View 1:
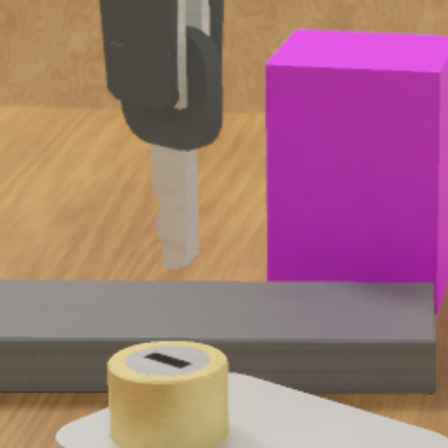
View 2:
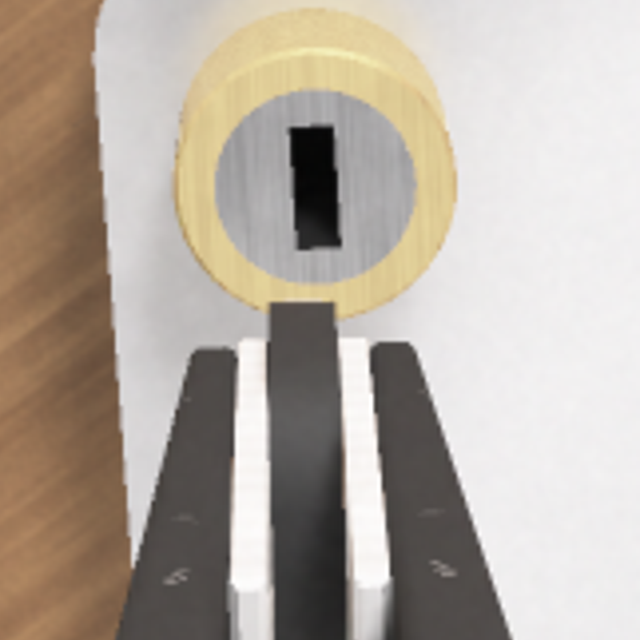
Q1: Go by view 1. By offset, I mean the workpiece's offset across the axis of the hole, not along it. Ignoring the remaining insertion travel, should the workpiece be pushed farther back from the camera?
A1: Yes.
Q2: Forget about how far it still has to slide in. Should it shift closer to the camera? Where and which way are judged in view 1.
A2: No
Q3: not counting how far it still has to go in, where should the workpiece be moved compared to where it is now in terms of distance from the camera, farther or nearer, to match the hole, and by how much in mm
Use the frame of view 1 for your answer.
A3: farther, 3 mm
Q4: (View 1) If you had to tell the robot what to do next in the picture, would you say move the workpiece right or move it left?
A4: I'd say move it left.
